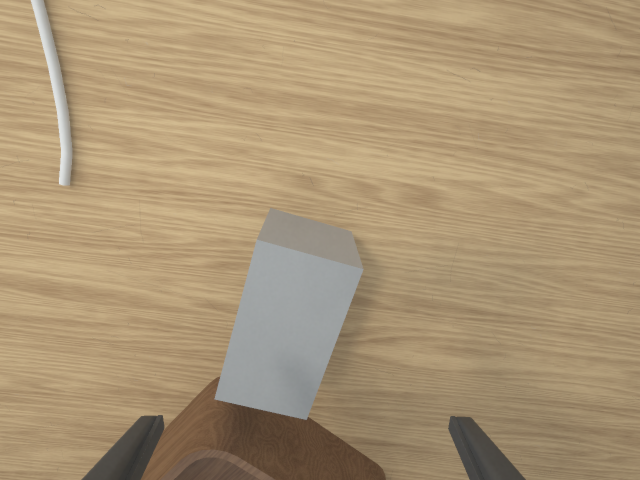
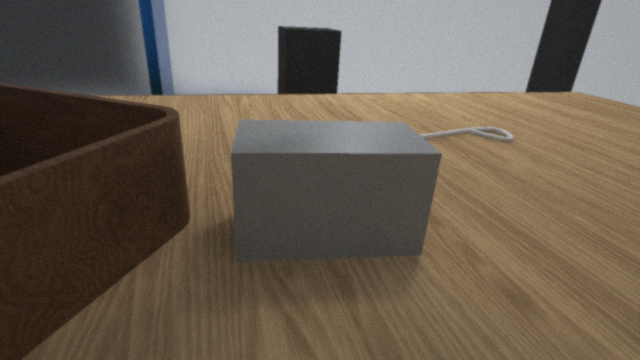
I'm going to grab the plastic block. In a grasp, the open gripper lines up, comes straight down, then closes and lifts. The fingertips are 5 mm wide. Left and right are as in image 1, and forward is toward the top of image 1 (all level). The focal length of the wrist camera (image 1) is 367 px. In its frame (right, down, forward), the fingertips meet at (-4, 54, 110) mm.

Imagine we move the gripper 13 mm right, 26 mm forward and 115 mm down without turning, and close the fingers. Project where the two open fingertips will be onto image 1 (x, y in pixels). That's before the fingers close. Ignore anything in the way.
(257, 223) and (406, 225)

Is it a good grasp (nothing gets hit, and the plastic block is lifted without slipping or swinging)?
No

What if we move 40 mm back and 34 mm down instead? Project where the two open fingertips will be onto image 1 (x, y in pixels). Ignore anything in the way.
(208, 430) and (409, 431)
